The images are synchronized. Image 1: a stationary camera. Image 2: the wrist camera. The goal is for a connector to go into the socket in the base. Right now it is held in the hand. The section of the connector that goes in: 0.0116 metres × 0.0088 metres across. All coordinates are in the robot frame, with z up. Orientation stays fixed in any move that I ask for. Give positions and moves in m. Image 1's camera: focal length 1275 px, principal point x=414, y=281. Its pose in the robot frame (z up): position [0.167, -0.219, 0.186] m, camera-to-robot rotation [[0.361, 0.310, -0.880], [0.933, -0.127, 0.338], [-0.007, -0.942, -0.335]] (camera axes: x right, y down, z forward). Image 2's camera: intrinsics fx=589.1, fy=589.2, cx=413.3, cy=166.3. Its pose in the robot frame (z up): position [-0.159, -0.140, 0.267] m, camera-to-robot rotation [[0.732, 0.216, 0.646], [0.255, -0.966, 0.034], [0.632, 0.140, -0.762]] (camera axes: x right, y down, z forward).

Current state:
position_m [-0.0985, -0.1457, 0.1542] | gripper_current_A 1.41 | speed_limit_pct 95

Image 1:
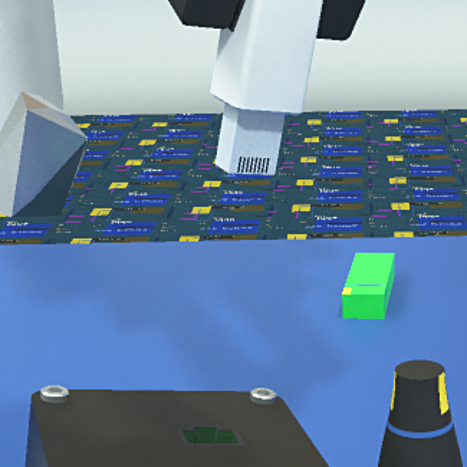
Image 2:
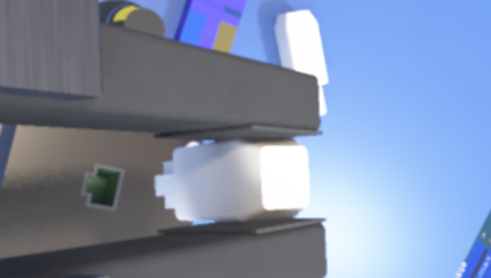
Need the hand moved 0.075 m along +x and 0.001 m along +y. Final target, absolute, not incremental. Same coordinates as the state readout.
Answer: [-0.0235, -0.1447, 0.1542]
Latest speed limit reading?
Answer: 95%
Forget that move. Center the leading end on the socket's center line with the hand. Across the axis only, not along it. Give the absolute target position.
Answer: [-0.0986, -0.1457, 0.1542]
